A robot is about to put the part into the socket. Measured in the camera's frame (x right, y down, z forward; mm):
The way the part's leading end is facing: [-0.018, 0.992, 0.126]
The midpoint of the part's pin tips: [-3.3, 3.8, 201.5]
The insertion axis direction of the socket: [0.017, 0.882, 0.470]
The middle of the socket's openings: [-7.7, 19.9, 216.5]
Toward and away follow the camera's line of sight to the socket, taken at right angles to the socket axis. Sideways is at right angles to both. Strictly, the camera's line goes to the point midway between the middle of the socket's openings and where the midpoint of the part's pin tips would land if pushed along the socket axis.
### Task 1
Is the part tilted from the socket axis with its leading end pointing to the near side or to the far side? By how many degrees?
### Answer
21° to the near side
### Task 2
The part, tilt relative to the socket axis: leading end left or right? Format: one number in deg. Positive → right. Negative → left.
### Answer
-3
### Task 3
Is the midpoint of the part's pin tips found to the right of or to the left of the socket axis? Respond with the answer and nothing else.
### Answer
Right
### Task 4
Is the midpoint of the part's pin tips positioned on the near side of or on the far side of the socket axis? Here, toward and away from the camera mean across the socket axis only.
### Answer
Near side
